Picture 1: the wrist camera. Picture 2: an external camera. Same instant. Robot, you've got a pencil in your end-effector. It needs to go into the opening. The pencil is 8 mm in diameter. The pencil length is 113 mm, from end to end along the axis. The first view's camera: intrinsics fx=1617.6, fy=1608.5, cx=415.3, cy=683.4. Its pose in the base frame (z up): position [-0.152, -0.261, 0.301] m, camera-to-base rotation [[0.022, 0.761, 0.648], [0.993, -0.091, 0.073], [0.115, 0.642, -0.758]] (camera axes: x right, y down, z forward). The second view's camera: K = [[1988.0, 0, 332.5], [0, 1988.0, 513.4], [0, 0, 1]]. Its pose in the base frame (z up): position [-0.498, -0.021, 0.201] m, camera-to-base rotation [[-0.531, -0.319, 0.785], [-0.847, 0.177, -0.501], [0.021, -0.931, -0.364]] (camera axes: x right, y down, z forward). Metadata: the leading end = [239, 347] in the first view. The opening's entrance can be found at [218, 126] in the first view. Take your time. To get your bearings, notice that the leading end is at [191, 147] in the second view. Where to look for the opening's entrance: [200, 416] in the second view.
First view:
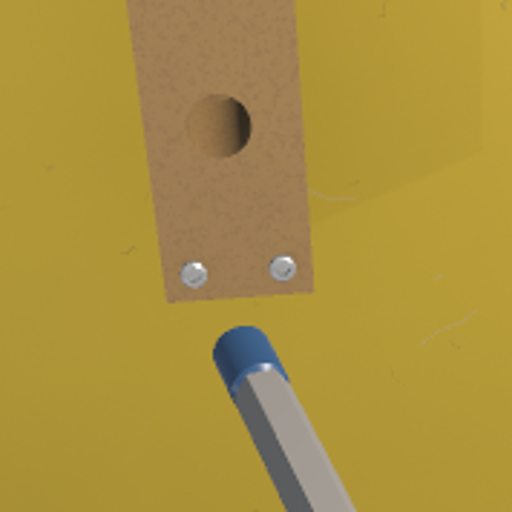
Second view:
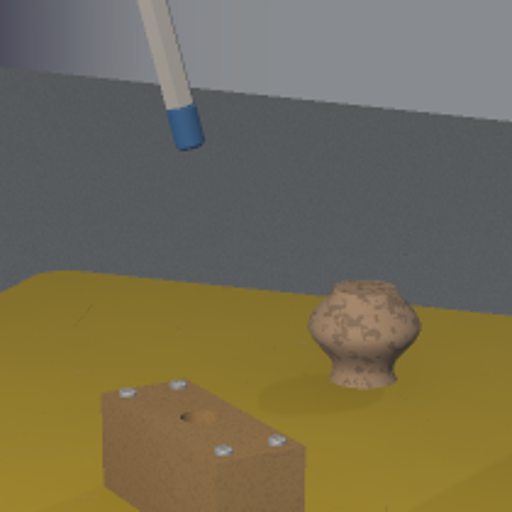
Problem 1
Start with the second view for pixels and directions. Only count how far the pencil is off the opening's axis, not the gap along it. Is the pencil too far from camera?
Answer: Yes

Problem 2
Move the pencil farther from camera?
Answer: No

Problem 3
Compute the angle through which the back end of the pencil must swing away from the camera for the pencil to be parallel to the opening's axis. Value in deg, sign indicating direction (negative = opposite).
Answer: 1.1

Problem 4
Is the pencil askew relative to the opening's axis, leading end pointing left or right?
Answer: Right

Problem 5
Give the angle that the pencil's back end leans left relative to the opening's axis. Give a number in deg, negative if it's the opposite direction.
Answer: 14.6
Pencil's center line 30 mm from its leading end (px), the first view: [304, 477]
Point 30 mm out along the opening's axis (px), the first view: [223, 199]
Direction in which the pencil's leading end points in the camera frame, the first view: [-0.34, -0.68, 0.65]
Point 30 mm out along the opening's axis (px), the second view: [200, 309]
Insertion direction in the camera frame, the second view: [-0.02, 0.93, 0.36]
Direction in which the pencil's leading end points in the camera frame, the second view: [0.23, 0.89, 0.39]
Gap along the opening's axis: 72.9 mm
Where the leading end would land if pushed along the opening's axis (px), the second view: [192, 414]
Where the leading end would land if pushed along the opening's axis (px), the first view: [225, 141]
